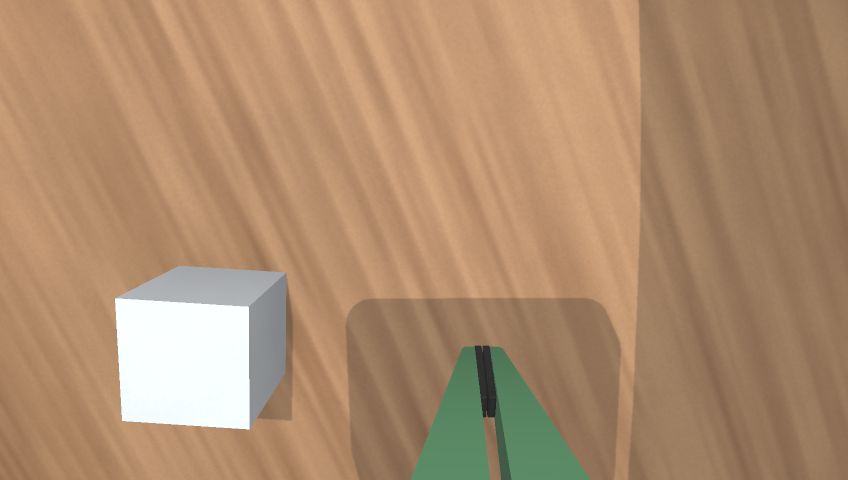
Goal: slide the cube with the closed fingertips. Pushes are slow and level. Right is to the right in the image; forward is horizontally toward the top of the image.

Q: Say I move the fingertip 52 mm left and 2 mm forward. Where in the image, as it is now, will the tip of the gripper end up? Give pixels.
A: (245, 341)

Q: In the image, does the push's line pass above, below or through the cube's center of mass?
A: Through it

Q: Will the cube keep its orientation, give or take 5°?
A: Yes
